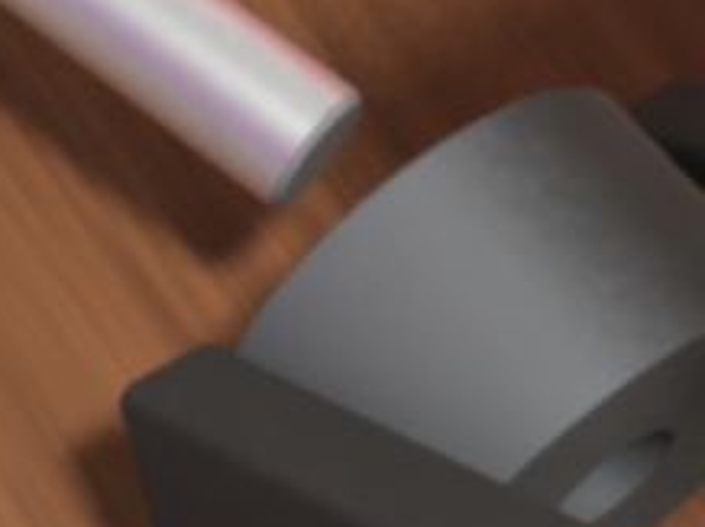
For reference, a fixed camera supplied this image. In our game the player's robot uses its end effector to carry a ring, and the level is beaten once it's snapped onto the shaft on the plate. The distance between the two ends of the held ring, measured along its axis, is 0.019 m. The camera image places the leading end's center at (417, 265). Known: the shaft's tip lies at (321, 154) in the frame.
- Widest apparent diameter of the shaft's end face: 126 px
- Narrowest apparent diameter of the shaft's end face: 23 px
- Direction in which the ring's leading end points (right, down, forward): [-0.54, -0.71, 0.46]
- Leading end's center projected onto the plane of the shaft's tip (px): (309, 184)
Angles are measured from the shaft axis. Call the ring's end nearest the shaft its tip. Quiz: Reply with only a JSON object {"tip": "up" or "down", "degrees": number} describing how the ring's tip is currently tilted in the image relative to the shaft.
{"tip": "up", "degrees": 11}
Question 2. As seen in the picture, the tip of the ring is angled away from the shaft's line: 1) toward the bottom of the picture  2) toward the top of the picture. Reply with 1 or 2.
2
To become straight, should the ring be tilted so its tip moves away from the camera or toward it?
It should be tilted so its tip moves toward the camera.
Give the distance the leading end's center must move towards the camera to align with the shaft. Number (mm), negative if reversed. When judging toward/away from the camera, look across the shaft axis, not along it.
3
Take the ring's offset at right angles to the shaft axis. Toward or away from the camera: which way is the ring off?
Away from the camera
